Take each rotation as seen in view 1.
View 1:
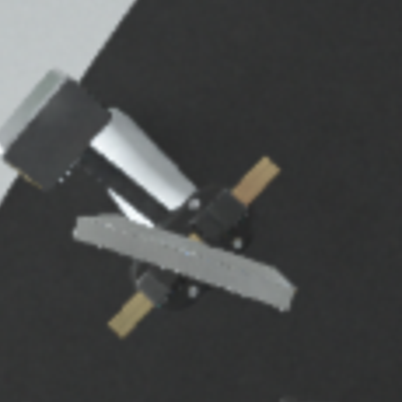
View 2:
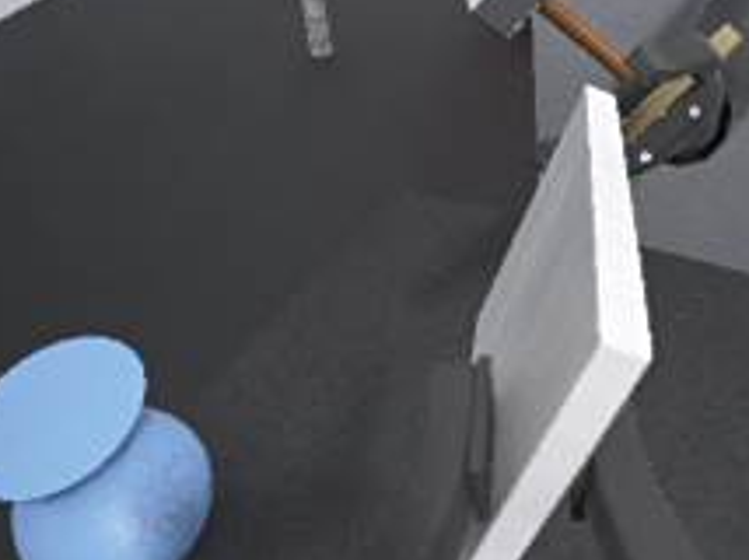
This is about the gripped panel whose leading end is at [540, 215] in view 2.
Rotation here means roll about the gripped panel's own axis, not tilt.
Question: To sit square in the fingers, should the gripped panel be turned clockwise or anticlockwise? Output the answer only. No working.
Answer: Clockwise
